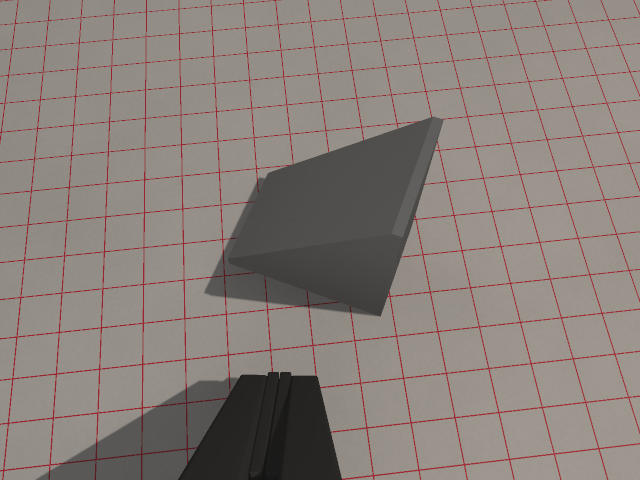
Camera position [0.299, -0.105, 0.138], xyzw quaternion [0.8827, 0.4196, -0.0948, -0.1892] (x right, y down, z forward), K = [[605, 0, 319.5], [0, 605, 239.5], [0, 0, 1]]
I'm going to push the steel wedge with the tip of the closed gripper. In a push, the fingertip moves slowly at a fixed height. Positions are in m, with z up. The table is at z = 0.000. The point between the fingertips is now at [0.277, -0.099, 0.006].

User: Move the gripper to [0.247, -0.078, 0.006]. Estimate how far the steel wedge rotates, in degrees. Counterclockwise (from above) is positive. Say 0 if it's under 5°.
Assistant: -29
